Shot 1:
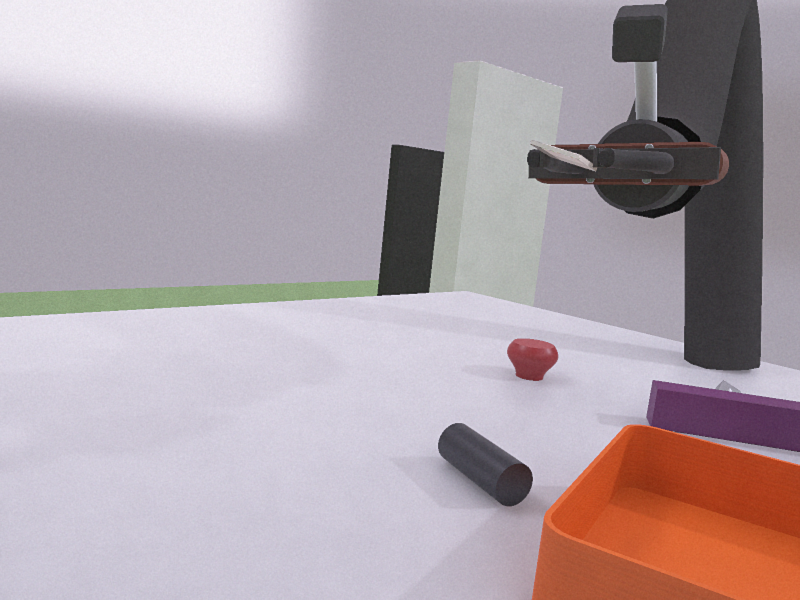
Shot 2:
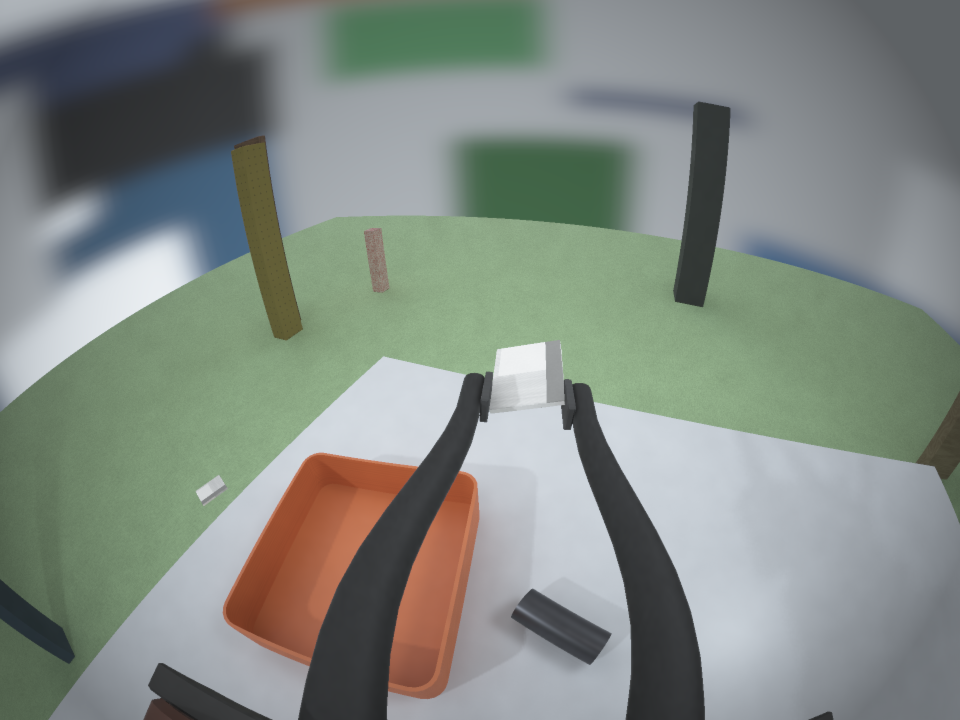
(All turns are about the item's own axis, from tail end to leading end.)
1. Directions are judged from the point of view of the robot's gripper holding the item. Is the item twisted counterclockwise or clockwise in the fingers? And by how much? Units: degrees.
Counterclockwise, 17.4°

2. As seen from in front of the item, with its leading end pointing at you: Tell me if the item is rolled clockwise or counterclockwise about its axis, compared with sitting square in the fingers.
Clockwise

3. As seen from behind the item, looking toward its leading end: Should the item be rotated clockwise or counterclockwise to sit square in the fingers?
Clockwise

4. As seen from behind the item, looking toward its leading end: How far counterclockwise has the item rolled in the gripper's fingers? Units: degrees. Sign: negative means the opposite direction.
17.4

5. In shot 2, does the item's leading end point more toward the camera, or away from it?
Away
